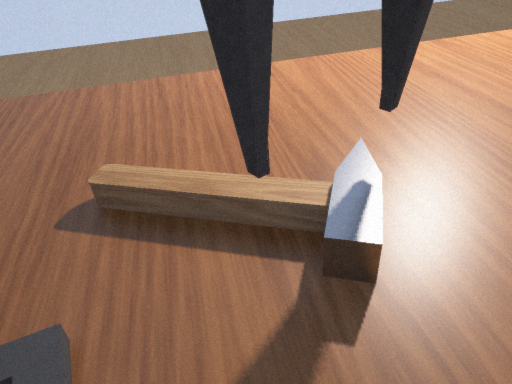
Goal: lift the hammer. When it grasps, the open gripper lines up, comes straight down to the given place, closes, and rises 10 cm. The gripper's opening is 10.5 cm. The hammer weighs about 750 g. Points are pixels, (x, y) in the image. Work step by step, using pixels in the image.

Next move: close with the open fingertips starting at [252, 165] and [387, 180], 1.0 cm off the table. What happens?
Way in: clear.
The fingers overlap it by 2.1 cm from their tips.
Width at the pads: 1.4 cm
Once gripped, the pads press on it about 15° from head-on.
Weight: about 750 g
Center of mass: [340, 207], 4.8 cm horizontally from the middle of where it's gripped
That's more twist than the pads can resist.
Answer: It swings in the fingers, since they grip too far from its center of mass.
